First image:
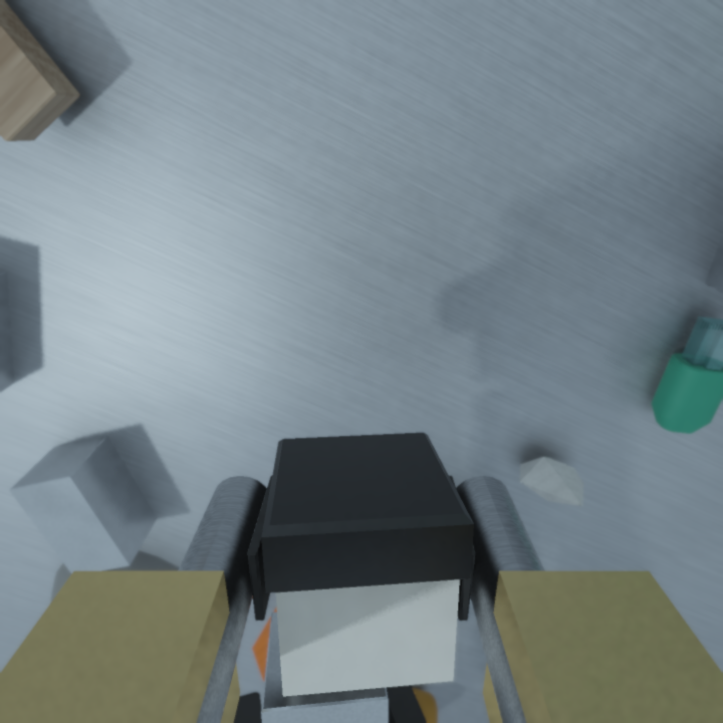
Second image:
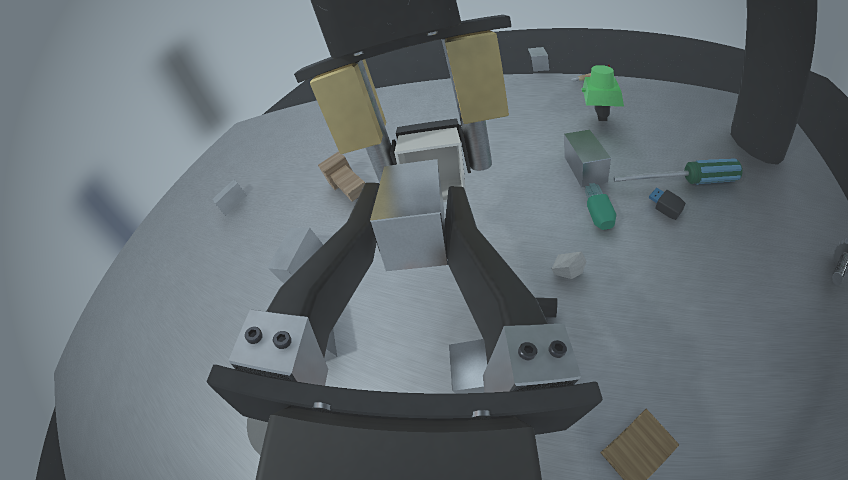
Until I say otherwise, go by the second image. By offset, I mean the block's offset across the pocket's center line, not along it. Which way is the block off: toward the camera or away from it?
Away from the camera, 1.5 mm.
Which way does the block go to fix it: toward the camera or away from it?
Toward the camera, 1.5 mm.
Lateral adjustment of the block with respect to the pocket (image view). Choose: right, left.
Right
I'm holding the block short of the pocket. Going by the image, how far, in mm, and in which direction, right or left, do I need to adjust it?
8.8 mm, right
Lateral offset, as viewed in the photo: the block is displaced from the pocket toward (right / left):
Left
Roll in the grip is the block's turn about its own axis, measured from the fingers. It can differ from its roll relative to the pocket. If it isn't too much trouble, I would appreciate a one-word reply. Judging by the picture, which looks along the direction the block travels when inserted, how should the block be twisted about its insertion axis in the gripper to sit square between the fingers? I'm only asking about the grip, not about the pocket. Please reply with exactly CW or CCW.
CW
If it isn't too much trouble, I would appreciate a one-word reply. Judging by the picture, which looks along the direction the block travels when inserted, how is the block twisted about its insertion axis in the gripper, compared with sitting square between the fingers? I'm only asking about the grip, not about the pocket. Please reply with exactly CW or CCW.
CCW
